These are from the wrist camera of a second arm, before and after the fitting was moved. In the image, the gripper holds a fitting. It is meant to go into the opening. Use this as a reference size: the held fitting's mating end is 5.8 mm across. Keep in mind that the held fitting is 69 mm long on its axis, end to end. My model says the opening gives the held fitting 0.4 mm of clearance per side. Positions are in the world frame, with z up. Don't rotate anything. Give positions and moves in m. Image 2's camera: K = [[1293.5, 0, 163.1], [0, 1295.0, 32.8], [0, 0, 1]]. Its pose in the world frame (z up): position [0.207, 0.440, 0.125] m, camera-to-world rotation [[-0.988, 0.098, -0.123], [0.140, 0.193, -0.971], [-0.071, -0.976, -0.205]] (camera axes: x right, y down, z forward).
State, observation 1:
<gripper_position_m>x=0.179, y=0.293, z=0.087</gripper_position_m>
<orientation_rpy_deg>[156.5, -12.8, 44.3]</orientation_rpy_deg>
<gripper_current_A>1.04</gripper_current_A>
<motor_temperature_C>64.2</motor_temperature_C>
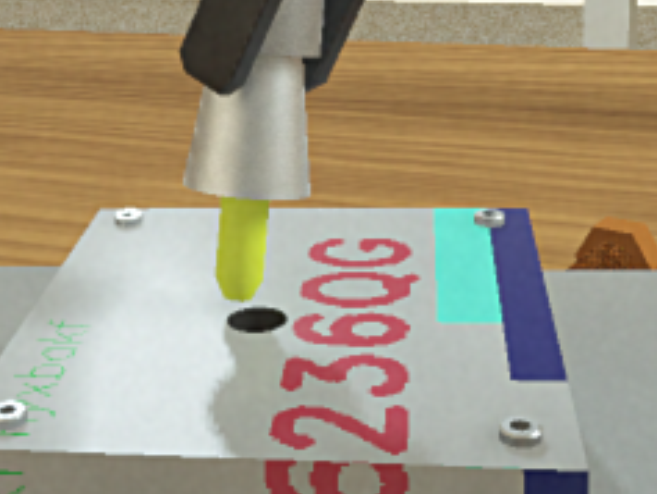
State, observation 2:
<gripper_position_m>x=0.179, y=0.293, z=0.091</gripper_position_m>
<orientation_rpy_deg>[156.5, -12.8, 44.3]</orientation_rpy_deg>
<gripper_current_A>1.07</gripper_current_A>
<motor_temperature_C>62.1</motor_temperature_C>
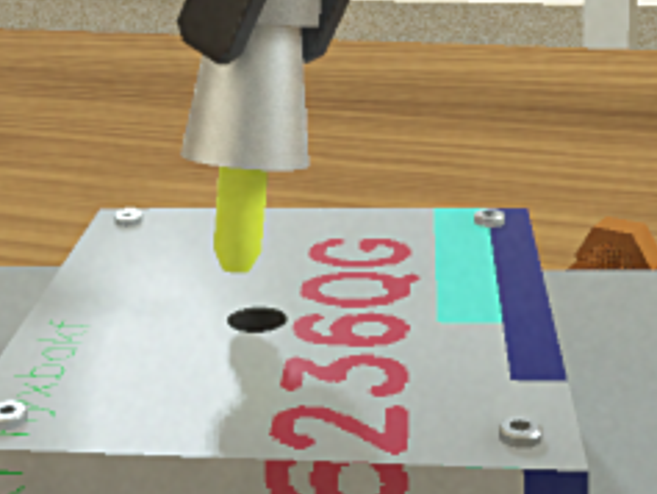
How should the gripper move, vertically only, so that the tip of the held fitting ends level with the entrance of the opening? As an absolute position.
x=0.179, y=0.293, z=0.086
